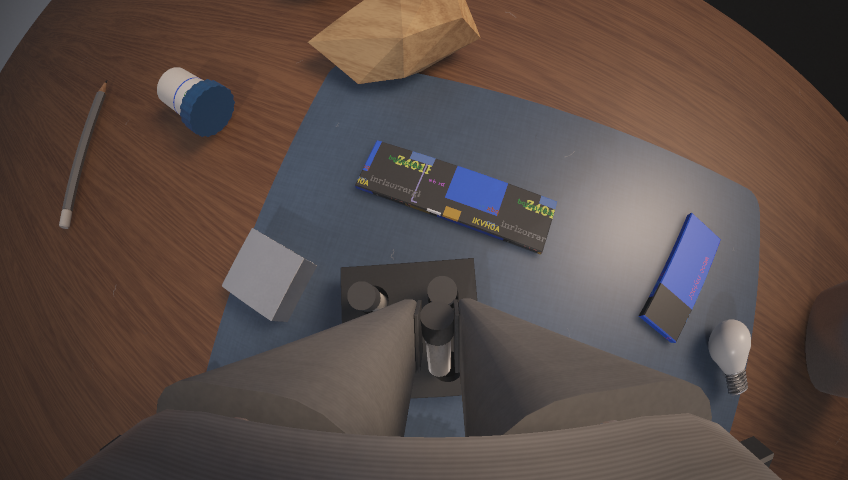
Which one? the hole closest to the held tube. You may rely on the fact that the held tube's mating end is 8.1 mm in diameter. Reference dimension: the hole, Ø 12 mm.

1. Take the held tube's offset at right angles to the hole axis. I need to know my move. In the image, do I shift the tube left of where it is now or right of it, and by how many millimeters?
Right of it, 3.0 mm
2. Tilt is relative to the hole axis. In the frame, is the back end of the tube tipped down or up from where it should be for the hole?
up
